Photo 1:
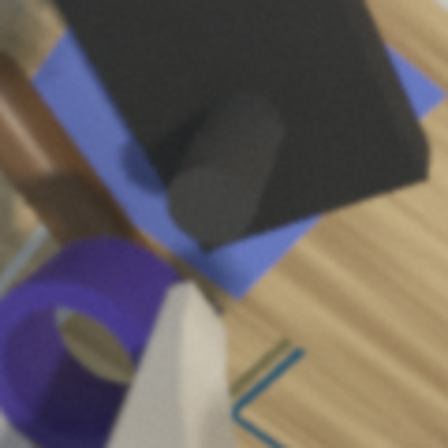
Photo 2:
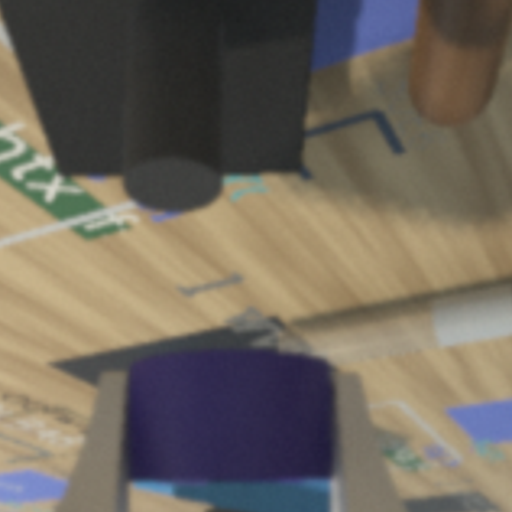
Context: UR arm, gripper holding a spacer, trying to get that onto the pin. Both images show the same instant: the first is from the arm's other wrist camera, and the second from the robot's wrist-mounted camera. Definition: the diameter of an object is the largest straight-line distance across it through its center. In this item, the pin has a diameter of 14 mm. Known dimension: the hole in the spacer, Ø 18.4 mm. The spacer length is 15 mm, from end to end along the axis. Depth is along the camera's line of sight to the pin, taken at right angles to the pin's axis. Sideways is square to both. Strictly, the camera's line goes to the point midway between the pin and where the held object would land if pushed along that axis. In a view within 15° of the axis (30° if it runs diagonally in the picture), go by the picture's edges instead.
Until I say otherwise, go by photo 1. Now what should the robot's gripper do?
Swing the spacer's back end 9 deg to the right and 8 deg away from the viewer, pivoting on its leading end. Move the spacer 4.8 mm to the right and 6.1 mm toward the viewer. Then slide it straight on.

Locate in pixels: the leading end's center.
(117, 323)

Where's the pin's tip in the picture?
(208, 207)

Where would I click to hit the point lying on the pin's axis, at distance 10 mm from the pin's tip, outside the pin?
(193, 242)

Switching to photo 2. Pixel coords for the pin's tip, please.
(172, 187)

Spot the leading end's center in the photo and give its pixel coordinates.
(230, 365)

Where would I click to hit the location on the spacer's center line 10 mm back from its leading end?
(230, 444)

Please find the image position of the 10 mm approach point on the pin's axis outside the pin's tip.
(171, 252)

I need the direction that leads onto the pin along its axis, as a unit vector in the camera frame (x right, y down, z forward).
[-0.01, -0.94, 0.34]

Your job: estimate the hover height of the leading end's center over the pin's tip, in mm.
26.3 mm

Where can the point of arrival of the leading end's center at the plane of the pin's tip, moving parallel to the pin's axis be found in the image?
(229, 185)

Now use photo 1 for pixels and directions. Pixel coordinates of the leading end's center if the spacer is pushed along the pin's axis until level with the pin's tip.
(167, 222)
